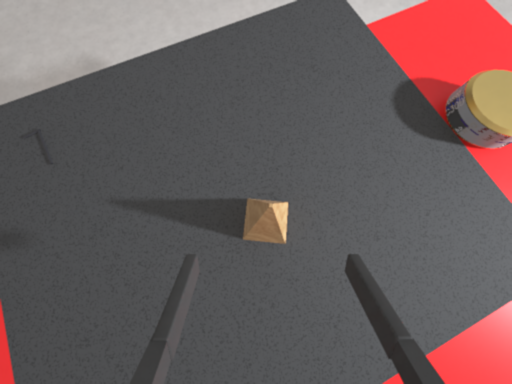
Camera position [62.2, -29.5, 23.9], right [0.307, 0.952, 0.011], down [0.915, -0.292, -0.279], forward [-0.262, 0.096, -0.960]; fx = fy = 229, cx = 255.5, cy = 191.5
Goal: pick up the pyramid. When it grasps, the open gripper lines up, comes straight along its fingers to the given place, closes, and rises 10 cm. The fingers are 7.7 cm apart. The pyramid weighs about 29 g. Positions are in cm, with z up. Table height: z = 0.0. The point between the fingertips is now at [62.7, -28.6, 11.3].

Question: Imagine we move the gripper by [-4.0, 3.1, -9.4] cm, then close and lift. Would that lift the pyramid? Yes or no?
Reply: Yes

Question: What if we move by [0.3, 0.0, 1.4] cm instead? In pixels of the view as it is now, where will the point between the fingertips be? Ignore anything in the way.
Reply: [277, 270]

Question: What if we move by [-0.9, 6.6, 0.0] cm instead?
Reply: [379, 209]
